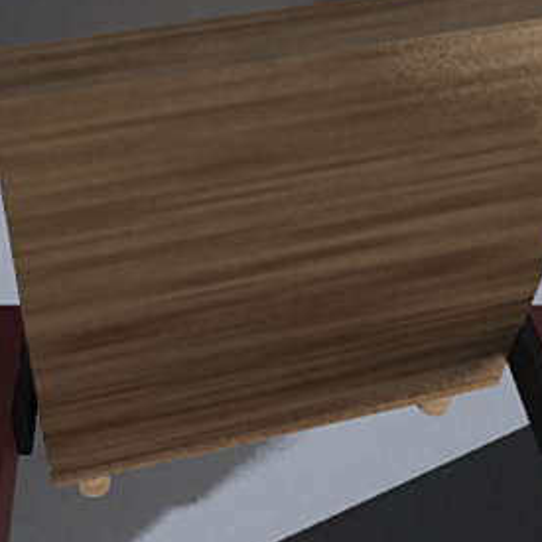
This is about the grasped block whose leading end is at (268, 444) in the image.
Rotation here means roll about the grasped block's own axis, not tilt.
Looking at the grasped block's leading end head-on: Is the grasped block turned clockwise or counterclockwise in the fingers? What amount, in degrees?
15 degrees clockwise
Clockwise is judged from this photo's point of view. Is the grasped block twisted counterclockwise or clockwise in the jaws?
counterclockwise
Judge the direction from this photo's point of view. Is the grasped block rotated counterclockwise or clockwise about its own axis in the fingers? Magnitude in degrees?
15 degrees counterclockwise
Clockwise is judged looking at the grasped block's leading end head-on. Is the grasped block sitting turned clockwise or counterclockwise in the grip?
clockwise
